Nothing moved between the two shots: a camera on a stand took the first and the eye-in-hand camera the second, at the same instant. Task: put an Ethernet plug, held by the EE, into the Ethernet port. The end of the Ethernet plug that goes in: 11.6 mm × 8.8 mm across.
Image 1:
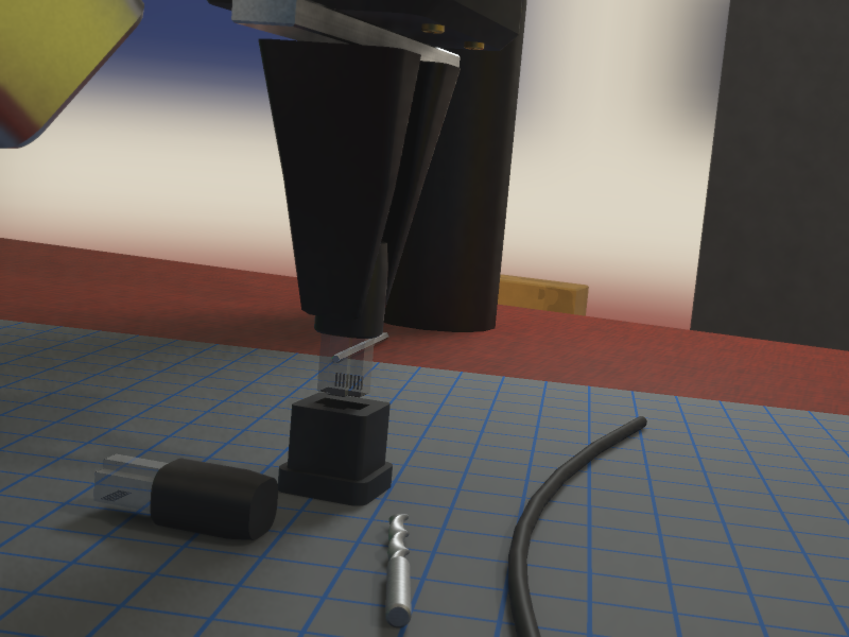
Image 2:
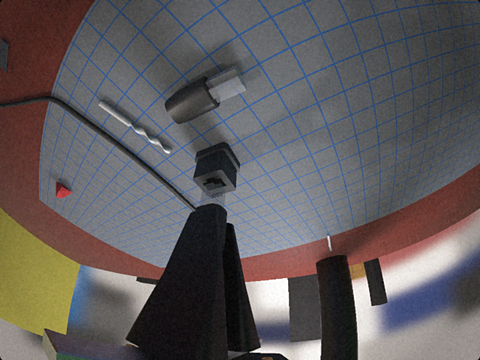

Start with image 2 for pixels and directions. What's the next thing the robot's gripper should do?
It's lined up and straight, so slide it straight in.
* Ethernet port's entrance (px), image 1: (342, 403)
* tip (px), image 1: (343, 392)
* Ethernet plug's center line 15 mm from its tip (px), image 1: (348, 333)
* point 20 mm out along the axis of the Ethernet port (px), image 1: (348, 324)
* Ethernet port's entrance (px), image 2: (214, 184)
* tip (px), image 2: (214, 188)
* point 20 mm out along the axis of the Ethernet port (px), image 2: (210, 214)
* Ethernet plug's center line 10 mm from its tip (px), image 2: (212, 203)
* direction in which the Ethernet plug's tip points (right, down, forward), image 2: [0.02, -0.75, 0.66]
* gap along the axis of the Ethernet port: 2.9 mm
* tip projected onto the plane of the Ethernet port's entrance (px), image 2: (214, 185)
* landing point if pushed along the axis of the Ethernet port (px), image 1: (342, 403)
